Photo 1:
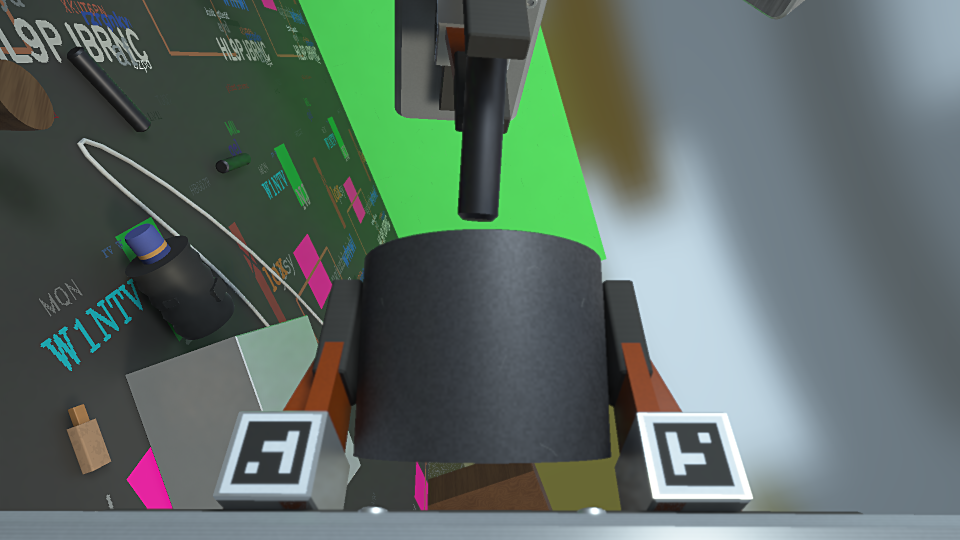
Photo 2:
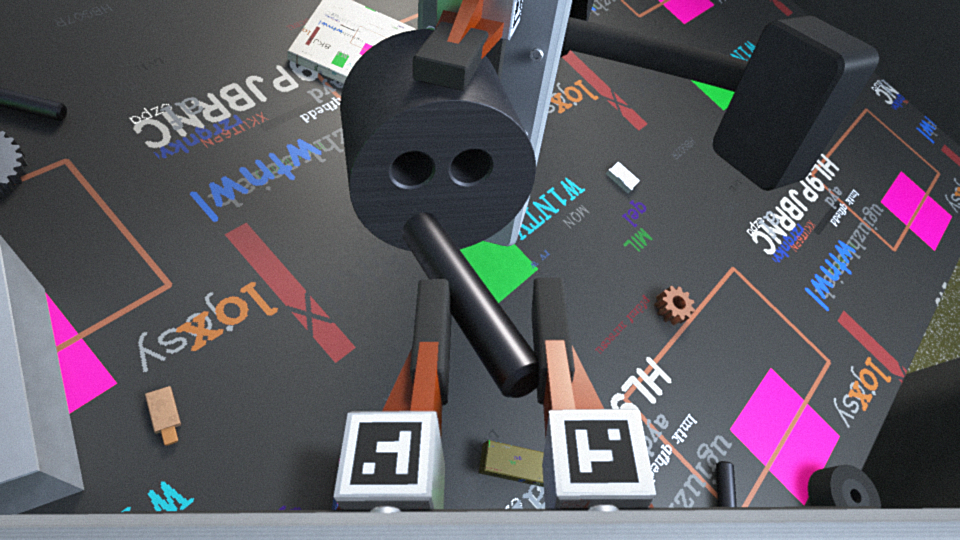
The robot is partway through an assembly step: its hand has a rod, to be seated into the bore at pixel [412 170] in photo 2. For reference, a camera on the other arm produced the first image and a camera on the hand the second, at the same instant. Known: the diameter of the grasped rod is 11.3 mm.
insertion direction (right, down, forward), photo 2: [-0.22, -0.71, 0.67]

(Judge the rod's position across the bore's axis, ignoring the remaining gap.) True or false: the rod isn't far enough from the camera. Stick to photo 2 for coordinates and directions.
False

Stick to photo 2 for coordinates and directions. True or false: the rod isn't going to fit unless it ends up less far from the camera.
True
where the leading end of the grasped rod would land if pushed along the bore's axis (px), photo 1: (477,276)

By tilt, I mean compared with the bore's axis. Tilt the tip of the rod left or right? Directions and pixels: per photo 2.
Right
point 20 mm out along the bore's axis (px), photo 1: (505,206)
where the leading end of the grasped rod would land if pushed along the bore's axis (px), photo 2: (410,191)
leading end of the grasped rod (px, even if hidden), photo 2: (418,226)
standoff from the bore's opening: 16 mm
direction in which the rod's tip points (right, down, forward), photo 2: [-0.46, -0.63, 0.63]

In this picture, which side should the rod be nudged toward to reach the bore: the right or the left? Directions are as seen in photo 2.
It should be nudged toward the right.

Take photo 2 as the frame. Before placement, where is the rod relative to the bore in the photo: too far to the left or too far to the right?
It's too far to the left.
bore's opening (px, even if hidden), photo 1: (506,276)
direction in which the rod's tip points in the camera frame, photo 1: [-0.06, 1.00, -0.01]
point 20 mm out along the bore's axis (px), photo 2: (422,214)
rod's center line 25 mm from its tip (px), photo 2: (456,281)
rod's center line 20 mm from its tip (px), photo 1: (481,148)

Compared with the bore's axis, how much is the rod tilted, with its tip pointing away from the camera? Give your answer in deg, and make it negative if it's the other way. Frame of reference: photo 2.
0
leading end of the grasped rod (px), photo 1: (477,220)
